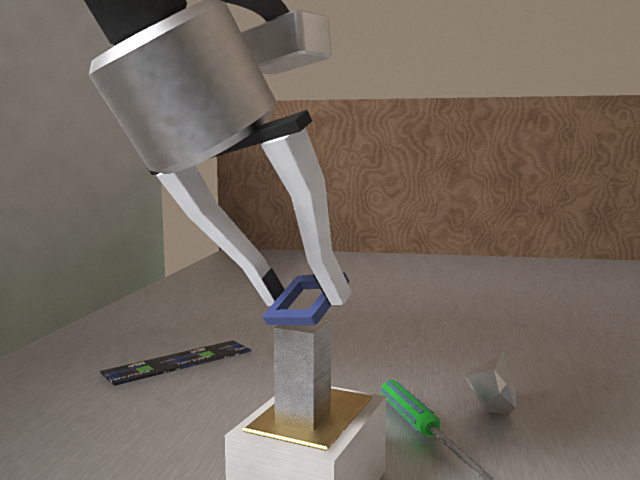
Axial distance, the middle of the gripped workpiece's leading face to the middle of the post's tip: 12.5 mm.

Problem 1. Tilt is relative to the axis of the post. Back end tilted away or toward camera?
toward
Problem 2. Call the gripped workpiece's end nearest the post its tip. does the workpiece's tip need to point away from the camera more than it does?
no
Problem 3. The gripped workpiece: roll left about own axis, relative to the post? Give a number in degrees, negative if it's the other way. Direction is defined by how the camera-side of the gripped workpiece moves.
13.5
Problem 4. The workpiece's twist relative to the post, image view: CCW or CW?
CW
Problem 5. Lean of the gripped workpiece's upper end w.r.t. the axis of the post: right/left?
left
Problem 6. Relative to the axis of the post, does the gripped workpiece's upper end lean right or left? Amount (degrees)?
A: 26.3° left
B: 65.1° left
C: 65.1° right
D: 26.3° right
A
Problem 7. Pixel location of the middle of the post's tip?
(302, 324)
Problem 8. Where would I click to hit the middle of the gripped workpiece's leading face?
(308, 302)
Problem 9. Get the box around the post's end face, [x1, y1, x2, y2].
[273, 316, 331, 333]
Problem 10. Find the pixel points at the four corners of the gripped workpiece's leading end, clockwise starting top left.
(301, 283), (350, 280), (316, 325), (265, 325)
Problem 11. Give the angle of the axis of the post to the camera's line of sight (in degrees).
72.9°
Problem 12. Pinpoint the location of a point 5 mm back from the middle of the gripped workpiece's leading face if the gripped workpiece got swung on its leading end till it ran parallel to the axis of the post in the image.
(308, 294)
